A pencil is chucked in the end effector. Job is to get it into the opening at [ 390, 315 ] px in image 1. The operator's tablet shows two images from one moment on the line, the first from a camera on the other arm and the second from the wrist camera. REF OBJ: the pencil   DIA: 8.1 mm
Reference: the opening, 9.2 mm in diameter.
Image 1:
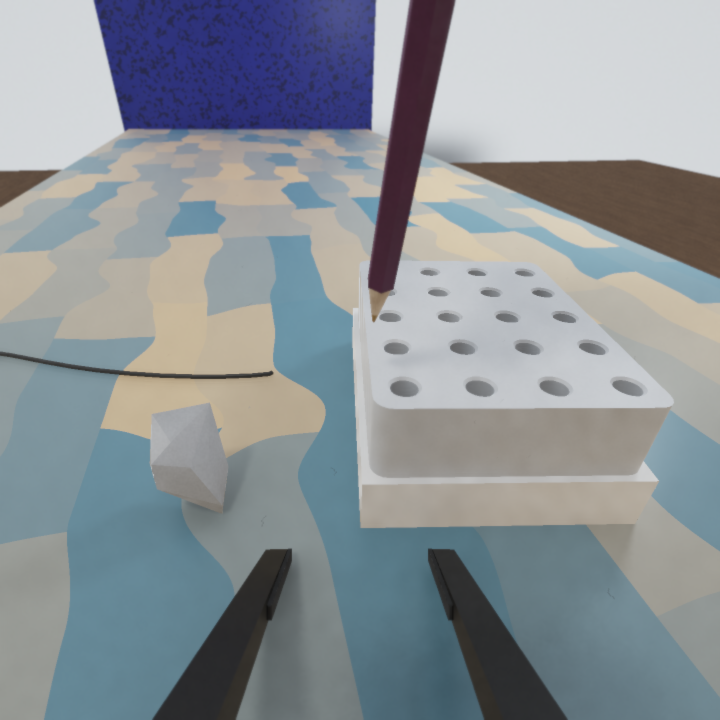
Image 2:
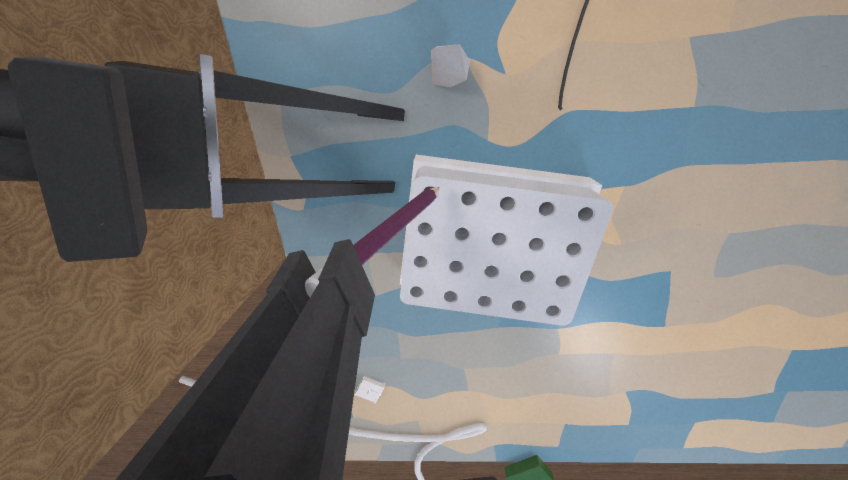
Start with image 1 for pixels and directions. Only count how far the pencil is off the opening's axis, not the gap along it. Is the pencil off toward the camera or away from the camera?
toward the camera
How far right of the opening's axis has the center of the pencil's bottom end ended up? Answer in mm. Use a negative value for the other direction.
-5.6
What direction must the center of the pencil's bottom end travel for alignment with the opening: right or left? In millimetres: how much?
5.6 mm right
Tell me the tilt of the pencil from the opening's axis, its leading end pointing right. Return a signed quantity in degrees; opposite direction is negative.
-6
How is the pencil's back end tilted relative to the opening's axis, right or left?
right
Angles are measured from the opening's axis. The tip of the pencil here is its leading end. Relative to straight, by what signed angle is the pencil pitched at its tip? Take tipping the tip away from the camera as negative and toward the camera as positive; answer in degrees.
-18°
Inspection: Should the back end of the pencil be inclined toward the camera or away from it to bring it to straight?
The back end should be inclined 18° away from the camera.
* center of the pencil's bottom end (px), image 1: (373, 321)
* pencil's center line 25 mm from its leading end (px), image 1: (385, 254)
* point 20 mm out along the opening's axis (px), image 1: (393, 269)
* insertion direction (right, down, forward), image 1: [-0.02, 0.84, 0.54]
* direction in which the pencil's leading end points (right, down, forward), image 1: [-0.10, 0.62, 0.78]
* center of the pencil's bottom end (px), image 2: (439, 187)
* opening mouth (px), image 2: (507, 204)
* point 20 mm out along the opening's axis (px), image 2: (513, 215)
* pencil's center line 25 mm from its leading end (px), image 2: (422, 201)
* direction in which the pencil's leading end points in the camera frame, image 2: [0.39, -0.41, 0.83]
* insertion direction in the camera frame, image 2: [0.07, -0.41, 0.91]
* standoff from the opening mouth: 21.0 mm
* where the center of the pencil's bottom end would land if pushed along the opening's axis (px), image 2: (439, 178)
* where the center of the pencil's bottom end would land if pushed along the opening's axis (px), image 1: (371, 378)
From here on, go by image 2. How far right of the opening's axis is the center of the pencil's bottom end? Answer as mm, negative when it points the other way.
-35.4
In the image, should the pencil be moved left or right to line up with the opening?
Right
